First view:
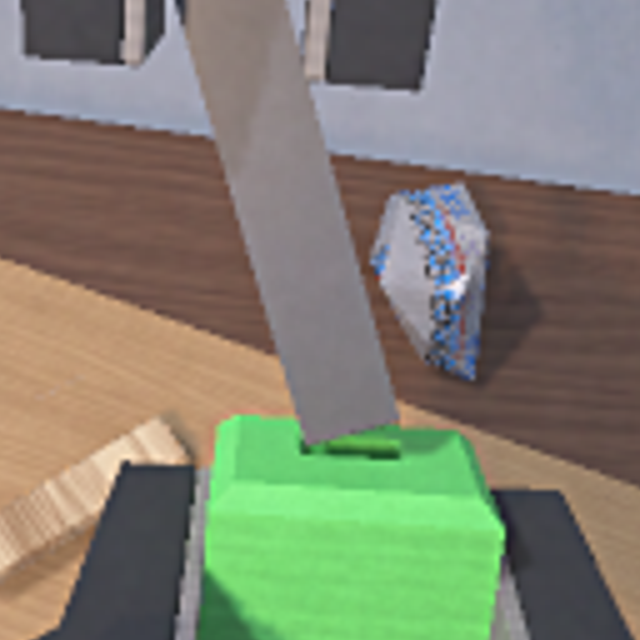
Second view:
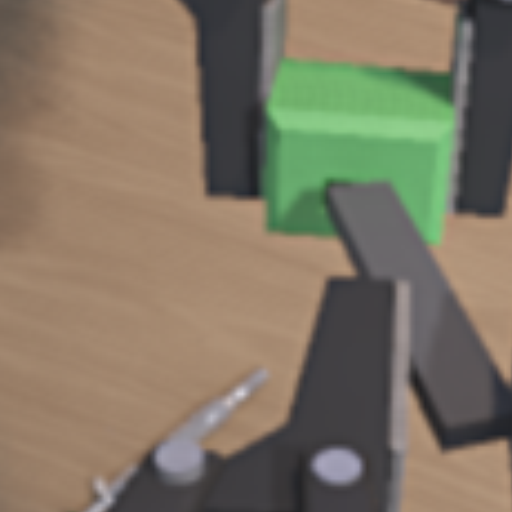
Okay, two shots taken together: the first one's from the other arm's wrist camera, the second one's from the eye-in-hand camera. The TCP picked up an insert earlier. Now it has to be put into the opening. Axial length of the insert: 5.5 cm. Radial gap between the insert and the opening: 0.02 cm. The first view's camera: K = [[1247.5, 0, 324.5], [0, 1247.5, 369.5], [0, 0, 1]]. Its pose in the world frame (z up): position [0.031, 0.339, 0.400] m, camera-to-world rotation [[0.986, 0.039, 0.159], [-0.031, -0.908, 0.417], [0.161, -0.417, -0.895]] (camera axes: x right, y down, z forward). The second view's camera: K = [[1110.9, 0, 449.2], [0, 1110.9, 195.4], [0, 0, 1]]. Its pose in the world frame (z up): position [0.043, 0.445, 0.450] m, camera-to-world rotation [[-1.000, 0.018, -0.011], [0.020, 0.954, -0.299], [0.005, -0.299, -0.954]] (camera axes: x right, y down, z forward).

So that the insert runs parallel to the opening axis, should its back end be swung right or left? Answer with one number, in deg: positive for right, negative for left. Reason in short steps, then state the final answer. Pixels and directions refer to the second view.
Tip at (357, 194)
50 mm back along its center line: (469, 408)
If it were straight, that would be at (335, 386)
The difference has a component of 138.4 px right
At about 7.85 px/mm, that's 138.4 / 7.85 = 17.6 mm
Its back end leans asin(17.6 / 50) = 21° that way, so its tip points left
Answer: -21
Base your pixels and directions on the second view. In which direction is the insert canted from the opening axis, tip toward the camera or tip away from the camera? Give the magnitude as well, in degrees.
toward, 5°
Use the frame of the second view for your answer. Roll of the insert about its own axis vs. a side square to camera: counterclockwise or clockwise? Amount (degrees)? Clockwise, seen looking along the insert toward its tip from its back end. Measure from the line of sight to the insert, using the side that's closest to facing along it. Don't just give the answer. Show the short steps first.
Across its tip, its midline runs from (325, 198) to (388, 191)
Square to the camera, that would run from (328, 209) to (386, 179)
So it's rolled about 26° clockwise
Answer: clockwise, 26°
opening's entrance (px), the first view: (351, 446)
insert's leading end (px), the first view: (352, 428)
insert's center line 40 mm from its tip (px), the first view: (249, 65)
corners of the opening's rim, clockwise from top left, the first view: (301, 434), (397, 440), (402, 459), (302, 452)
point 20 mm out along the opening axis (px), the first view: (369, 273)
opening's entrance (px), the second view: (355, 197)
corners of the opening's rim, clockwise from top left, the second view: (323, 180), (389, 185), (387, 213), (322, 209)
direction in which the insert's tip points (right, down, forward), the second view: [-0.35, -0.56, 0.75]
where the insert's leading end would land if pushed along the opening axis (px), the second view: (358, 185)
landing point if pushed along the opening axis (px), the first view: (349, 454)
